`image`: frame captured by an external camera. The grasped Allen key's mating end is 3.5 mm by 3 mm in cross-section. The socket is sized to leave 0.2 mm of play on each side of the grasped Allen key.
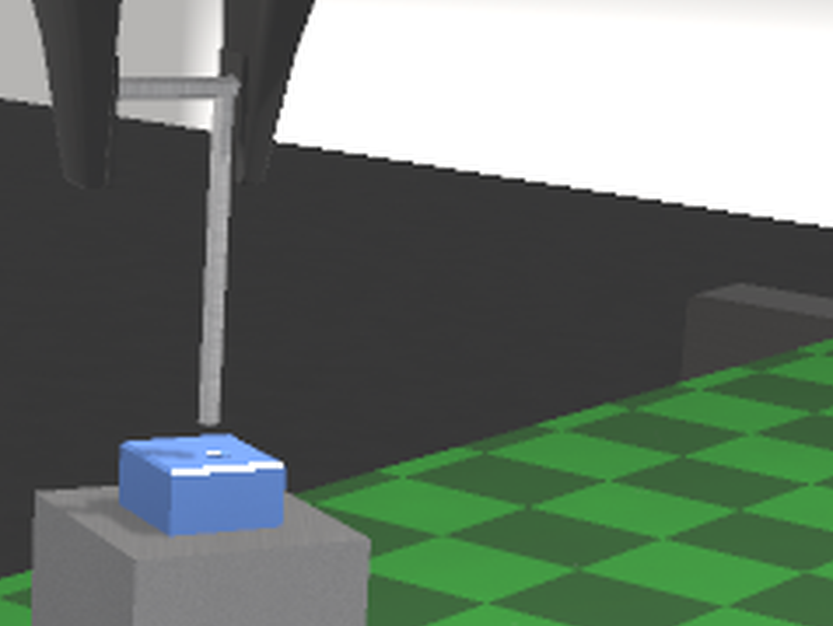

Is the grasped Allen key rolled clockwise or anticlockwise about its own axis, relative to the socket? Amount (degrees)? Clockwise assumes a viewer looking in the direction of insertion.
Can't tell exactly from this view: probably between 47.0 degrees clockwise and 26.0 degrees anticlockwise. I'd look again from closer, or from another side.
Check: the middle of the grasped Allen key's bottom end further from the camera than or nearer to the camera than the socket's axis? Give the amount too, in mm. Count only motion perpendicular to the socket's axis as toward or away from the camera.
Hard to tell from this view: somewhere between 5.0 mm nearer and 5.0 mm further. A closer look or another angle would help.
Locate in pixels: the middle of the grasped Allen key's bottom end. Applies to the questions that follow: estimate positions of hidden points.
(208, 423)
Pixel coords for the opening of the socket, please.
(217, 455)
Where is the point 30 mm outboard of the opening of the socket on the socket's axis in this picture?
(226, 269)
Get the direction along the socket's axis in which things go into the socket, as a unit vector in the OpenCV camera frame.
[-0.04, 0.97, 0.24]
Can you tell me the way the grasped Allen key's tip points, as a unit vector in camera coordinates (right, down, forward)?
[-0.04, 0.97, 0.24]
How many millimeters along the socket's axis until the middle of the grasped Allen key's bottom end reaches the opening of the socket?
5.5 mm
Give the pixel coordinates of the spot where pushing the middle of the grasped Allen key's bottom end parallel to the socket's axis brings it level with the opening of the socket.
(207, 456)
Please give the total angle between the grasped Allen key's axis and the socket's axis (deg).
0.0
